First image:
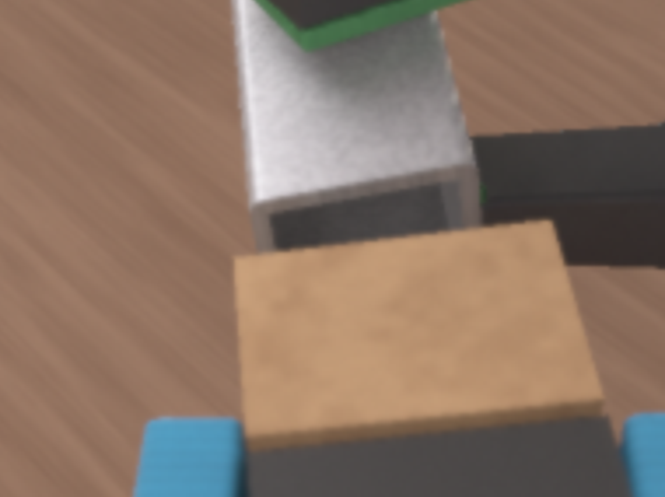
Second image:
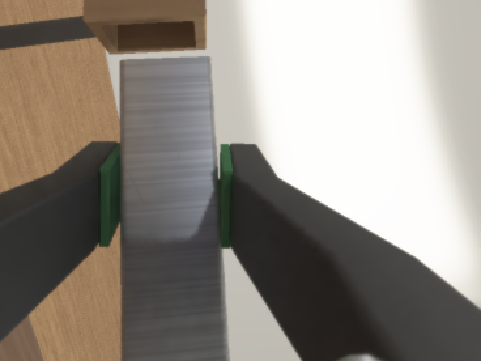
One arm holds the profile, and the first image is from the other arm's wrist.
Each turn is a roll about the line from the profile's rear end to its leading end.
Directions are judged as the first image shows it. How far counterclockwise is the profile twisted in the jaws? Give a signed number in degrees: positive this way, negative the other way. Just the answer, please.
4.1

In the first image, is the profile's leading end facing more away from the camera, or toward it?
Toward
